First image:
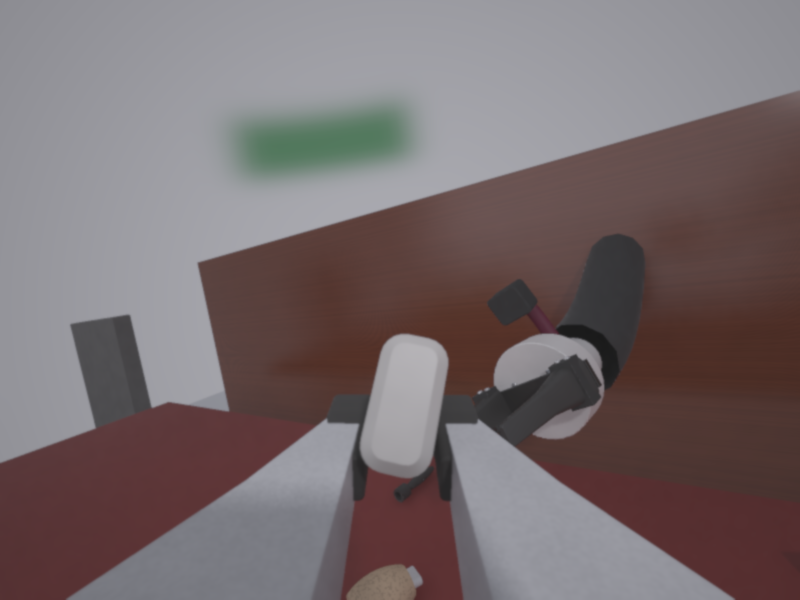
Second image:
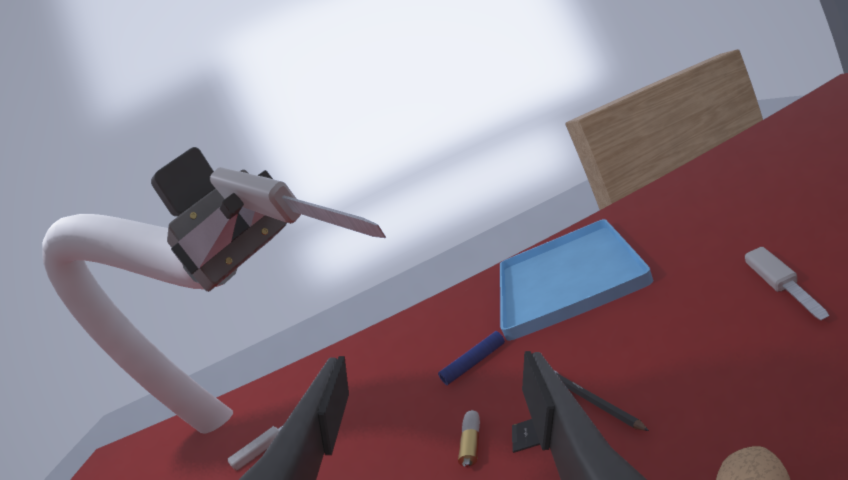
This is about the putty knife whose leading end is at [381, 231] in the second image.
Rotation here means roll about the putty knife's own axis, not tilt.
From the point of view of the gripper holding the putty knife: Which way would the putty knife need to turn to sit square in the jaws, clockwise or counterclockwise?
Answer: counterclockwise

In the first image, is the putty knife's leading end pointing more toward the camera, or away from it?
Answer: away
